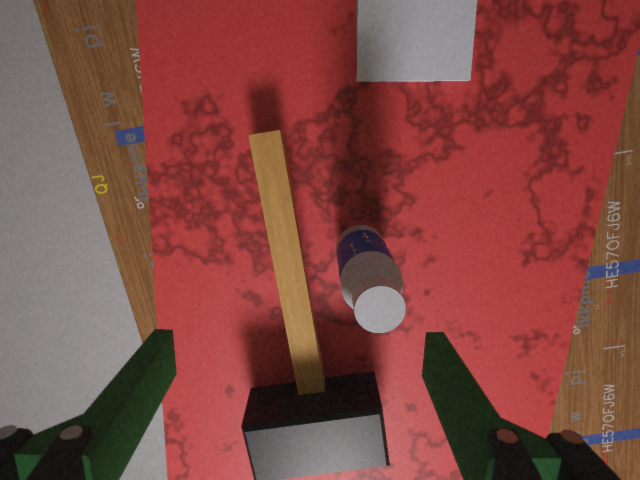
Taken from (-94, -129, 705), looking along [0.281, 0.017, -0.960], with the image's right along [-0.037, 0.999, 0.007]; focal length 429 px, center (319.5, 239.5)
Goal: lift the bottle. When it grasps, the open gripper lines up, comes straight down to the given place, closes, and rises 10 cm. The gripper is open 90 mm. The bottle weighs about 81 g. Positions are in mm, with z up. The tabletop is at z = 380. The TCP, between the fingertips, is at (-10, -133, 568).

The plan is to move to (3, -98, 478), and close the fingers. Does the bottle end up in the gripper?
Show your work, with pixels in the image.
Open fingertips: (286, 292) and (443, 293)
Their height above the table: 98 mm
Way in: clear.
The fingers overlap it by 14 mm from their tips.
Width at the pads: 28 mm
Once gripped, the pads press on it head-on.
Weight: about 81 g
Center of mass: (367, 270), 5 mm horizontally from the middle of where it's gripped
The pads can hold that.
Answer: Yes.

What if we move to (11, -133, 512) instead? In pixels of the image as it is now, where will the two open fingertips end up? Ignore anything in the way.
(212, 331) and (392, 333)

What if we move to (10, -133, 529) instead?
(204, 346) and (399, 348)

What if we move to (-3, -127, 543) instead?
(207, 336) and (420, 339)

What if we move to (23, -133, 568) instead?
(180, 429) and (414, 431)

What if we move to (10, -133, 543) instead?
(195, 364) and (405, 366)

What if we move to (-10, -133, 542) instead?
(194, 319) and (409, 322)

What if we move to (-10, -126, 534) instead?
(215, 311) and (421, 314)
